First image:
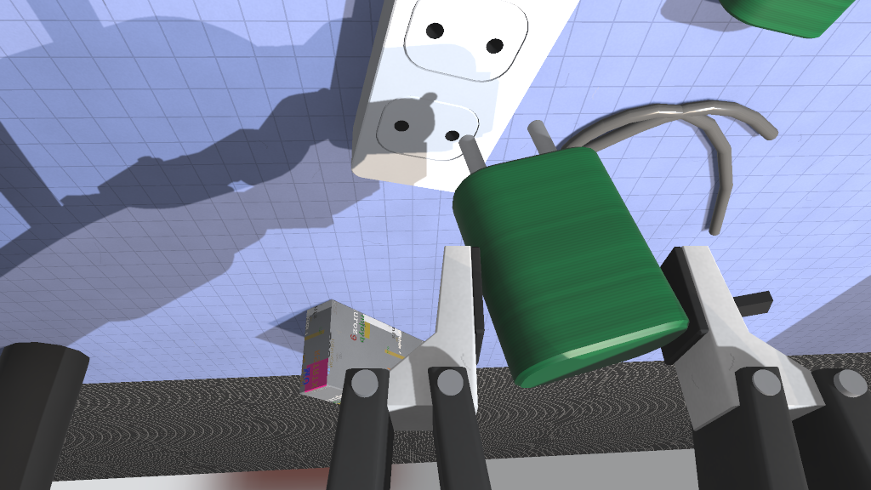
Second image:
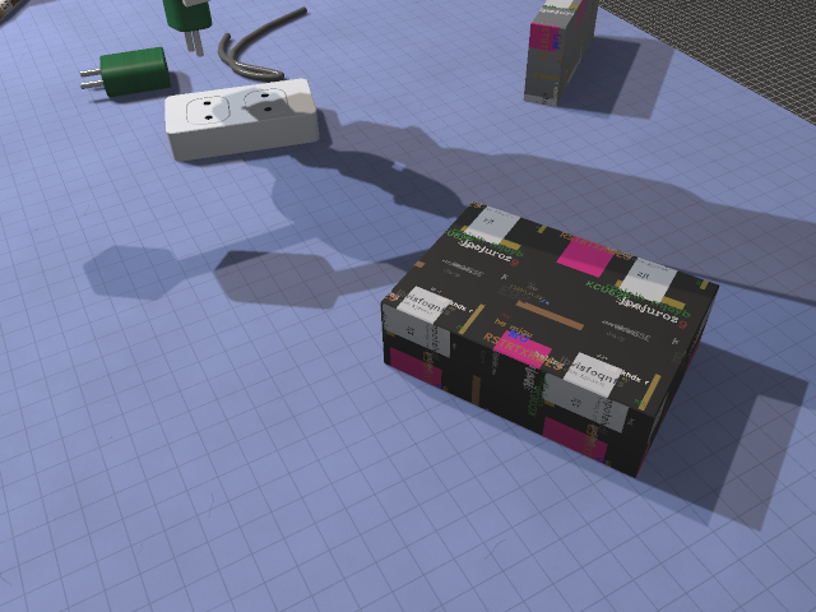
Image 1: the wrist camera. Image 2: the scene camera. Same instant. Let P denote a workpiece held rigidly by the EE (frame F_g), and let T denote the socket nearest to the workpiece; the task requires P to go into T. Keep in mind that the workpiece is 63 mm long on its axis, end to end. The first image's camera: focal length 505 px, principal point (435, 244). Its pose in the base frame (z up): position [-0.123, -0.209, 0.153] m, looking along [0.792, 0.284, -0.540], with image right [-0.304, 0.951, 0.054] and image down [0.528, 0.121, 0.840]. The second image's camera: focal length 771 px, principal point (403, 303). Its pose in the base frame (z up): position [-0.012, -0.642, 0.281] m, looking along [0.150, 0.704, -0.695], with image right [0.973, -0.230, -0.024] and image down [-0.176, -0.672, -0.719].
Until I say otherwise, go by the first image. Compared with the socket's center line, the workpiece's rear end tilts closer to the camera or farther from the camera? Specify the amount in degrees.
Farther, 7 deg
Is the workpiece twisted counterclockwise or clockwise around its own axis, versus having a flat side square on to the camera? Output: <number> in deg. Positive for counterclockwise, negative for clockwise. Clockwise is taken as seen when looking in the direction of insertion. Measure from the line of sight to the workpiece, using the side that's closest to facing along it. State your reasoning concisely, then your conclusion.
Across its tip, its midline runs from (458, 141) to (541, 122)
Square to the camera, that would run from (460, 151) to (542, 111)
So it's rolled about 23° clockwise
Final answer: -23
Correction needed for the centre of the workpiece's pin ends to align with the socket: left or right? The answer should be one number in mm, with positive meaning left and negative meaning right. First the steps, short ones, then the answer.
Tip at (500, 131), socket at (465, 38)
Gap along the axis ≈ 36.7 mm
Pushed straight in, it lands at (485, 44)
Its miss has a component of 19.1 px right
Scale that way ≈ 3.38 px/mm
Offset = 19.1 / 3.38 = 5.7 mm
Final answer: 5.7
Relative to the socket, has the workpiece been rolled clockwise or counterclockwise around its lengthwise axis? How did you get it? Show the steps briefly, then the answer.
Across its tip, its midline runs from (458, 141) to (541, 122)
Matched to the socket, that would run from (461, 131) to (537, 132)
So it's rolled about 18° counterclockwise
Final answer: Counterclockwise
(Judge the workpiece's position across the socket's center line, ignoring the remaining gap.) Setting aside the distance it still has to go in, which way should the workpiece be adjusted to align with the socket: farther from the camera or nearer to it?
Nearer
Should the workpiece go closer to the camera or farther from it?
Closer
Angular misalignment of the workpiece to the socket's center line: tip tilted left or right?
Left
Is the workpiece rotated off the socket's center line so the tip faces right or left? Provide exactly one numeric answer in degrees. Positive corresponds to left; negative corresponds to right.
12
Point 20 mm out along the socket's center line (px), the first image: (471, 83)
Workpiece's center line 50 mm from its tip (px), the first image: (577, 303)
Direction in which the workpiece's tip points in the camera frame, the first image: [-0.28, -0.85, 0.46]
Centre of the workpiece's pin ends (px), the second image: (196, 53)
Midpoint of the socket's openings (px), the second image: (207, 110)
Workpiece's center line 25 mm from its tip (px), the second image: (187, 12)
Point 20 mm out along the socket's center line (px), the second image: (201, 82)
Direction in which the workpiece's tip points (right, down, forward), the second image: [0.08, 0.86, 0.51]
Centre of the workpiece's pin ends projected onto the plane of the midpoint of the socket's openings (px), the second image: (207, 105)
